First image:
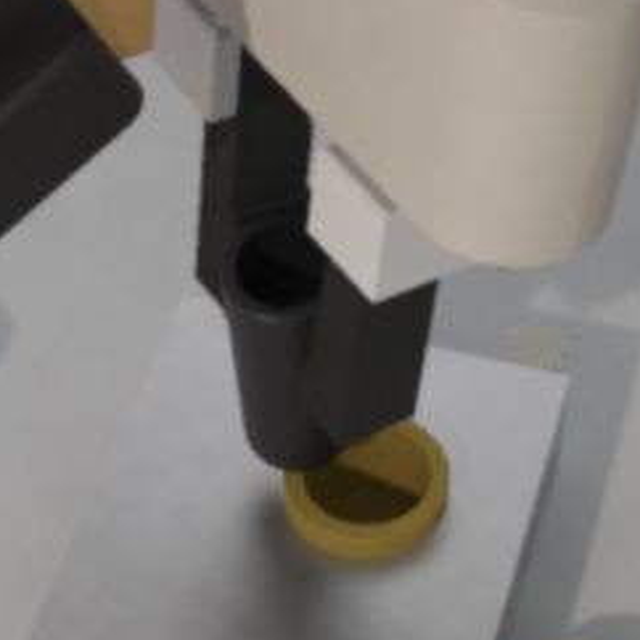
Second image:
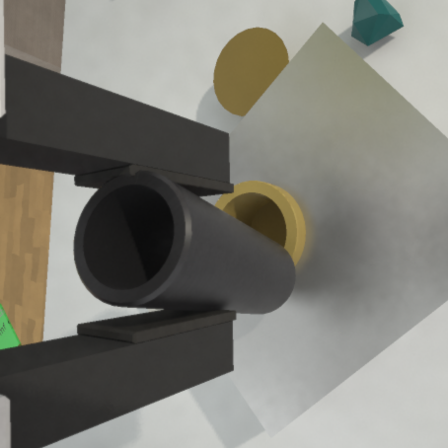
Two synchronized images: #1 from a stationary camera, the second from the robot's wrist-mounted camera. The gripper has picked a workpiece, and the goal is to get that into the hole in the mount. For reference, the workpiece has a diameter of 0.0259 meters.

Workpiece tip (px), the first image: (298, 421)
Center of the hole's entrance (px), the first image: (366, 473)
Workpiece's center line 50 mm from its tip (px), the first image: (288, 313)
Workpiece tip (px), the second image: (259, 276)
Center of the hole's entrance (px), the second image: (249, 233)
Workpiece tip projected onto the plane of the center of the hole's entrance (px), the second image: (271, 274)
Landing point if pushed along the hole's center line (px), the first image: (299, 446)
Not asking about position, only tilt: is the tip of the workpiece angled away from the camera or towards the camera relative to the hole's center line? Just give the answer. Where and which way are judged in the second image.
Away
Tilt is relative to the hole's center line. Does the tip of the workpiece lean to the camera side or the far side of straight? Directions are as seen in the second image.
It leans to the far side, by 9°.
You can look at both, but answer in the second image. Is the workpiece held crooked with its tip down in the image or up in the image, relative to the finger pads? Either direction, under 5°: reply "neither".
Down
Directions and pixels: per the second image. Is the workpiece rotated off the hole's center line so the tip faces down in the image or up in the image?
Down
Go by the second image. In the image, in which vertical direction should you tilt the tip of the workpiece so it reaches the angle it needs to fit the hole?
Up
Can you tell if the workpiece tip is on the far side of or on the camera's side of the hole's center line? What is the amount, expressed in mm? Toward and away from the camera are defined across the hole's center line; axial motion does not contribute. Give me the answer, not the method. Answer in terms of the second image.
Camera's side, 9 mm
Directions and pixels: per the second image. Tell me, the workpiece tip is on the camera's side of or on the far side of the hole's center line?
Camera's side
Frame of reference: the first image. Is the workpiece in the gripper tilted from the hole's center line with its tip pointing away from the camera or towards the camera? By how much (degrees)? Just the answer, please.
Away, 13°
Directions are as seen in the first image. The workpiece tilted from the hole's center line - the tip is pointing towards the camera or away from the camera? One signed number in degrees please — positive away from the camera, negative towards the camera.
+13
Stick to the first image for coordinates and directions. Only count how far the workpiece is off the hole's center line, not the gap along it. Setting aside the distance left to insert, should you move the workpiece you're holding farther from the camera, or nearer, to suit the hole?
Nearer
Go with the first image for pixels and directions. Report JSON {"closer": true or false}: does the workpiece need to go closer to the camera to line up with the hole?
{"closer": true}
